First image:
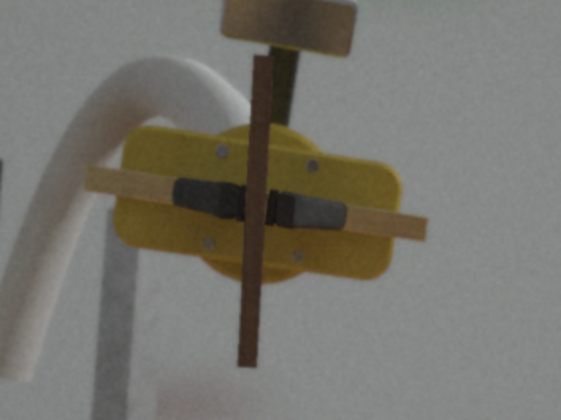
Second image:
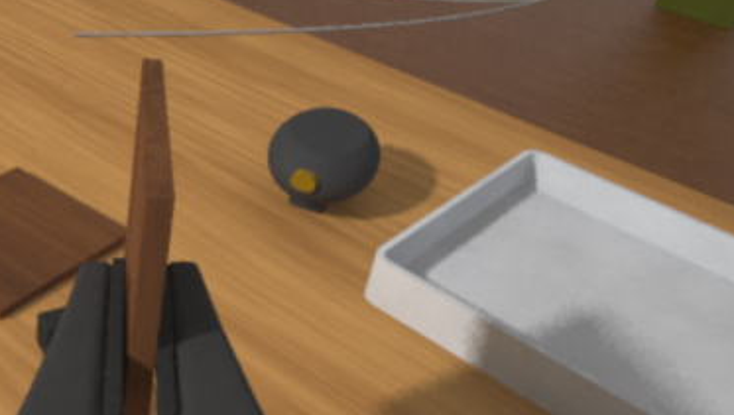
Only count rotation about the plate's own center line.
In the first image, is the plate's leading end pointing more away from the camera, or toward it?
Toward
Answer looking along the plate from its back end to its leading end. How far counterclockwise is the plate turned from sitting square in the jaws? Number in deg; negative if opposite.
-5
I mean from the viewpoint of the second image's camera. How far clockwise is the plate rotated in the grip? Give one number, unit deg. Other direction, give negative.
+5
